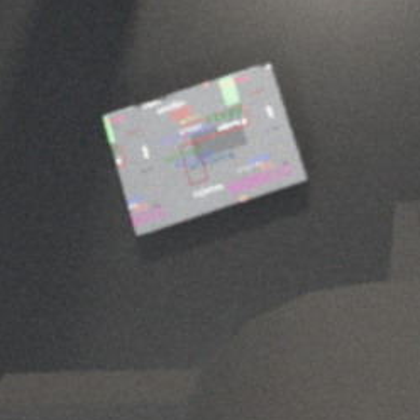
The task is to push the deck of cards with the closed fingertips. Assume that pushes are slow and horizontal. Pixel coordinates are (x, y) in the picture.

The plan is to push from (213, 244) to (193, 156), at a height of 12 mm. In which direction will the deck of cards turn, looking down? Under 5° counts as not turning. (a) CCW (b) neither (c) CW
c
